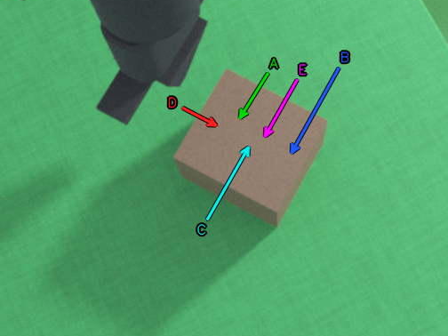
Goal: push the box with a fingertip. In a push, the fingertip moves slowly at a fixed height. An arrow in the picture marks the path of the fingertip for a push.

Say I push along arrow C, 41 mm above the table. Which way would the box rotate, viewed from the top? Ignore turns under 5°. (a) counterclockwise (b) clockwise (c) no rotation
c
